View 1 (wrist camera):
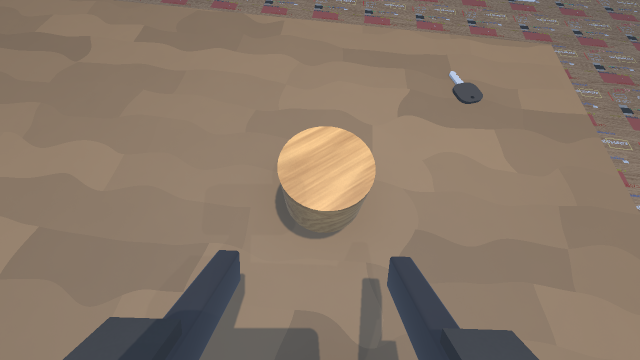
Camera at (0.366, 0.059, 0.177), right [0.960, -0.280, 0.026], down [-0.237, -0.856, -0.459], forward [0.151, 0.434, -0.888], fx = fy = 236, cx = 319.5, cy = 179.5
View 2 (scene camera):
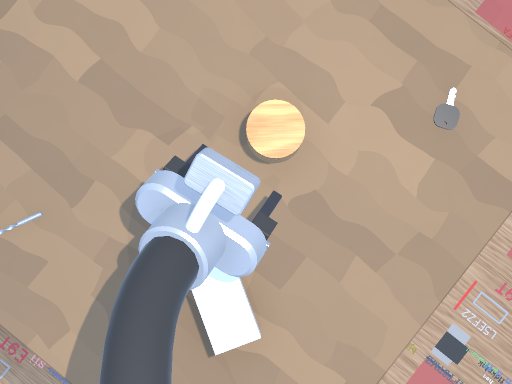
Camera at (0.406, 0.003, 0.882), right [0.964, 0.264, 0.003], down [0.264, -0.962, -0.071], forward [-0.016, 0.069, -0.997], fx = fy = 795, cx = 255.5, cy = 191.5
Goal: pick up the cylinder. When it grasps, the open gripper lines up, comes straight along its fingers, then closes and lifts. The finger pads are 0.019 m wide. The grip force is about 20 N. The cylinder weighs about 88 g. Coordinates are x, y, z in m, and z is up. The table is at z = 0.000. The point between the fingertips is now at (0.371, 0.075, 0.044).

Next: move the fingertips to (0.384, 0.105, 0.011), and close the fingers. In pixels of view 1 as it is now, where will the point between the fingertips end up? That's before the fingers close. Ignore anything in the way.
(320, 224)

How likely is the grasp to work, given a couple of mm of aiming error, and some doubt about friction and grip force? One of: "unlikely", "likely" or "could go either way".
unlikely
